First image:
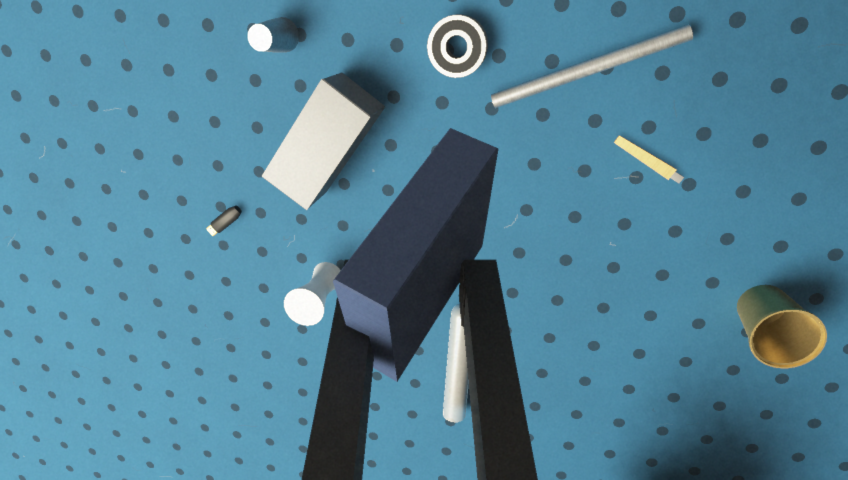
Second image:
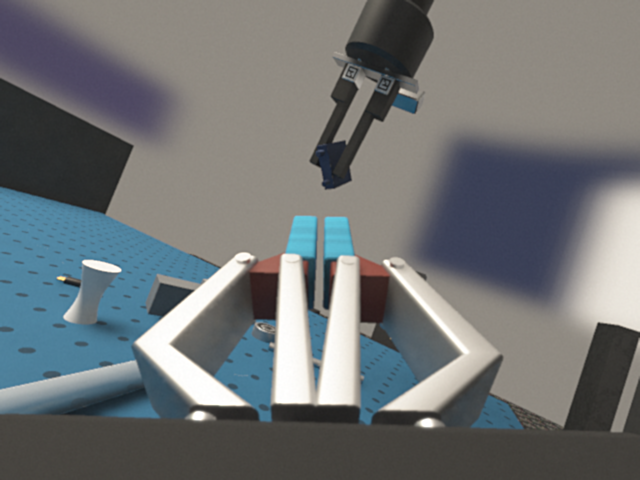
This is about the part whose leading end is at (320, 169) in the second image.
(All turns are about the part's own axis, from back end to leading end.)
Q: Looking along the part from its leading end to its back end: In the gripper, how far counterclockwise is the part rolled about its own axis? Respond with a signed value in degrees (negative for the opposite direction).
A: 30.6
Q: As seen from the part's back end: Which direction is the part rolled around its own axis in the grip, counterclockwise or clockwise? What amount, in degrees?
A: clockwise, 30.6 degrees
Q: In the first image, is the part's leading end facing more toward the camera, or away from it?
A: away
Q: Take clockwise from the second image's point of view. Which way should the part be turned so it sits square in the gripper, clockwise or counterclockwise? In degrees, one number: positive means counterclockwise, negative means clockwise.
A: -30.6
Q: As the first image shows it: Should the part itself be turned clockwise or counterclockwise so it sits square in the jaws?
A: counterclockwise
